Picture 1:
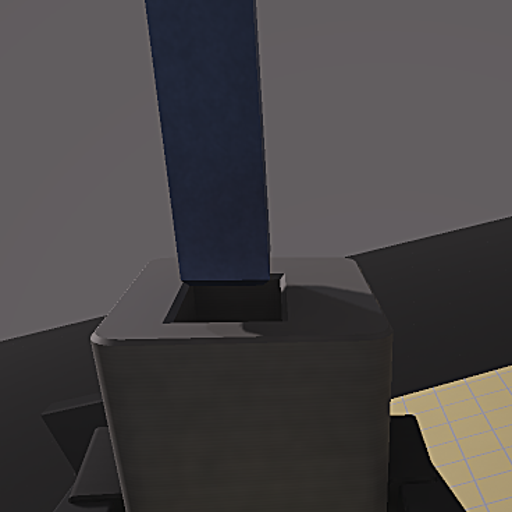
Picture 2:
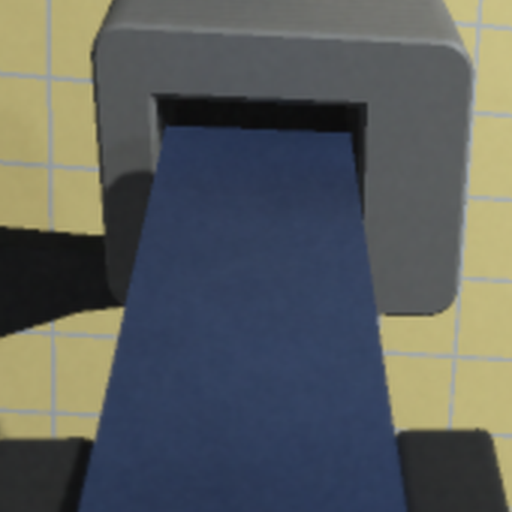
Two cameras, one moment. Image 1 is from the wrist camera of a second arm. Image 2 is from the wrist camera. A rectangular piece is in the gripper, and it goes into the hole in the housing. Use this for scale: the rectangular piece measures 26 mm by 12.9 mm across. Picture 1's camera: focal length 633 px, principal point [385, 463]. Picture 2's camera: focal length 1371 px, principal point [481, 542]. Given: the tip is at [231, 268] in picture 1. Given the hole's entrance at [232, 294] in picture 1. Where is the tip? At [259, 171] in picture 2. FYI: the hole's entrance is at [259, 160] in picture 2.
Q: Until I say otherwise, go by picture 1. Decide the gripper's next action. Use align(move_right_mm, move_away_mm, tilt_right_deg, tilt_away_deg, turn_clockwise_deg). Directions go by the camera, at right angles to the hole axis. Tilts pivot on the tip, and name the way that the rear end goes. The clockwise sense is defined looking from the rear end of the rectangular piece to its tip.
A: align(-0.3, 0.0, 0, 0, 0)
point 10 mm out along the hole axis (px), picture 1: [226, 233]
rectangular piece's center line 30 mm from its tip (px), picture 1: [212, 54]
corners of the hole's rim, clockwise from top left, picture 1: [191, 275], [280, 274], [282, 319], [169, 321]
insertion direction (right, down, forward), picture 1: [-0.03, 0.87, 0.49]
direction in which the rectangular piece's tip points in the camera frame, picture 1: [-0.03, 0.87, 0.49]
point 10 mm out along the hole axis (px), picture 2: [258, 182]
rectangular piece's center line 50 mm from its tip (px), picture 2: [255, 310]
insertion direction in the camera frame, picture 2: [-0.12, -0.55, 0.83]
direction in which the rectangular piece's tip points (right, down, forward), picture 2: [-0.12, -0.55, 0.83]
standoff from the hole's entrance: 4.4 mm
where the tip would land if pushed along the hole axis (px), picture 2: [259, 161]
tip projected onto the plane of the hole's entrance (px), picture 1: [233, 294]
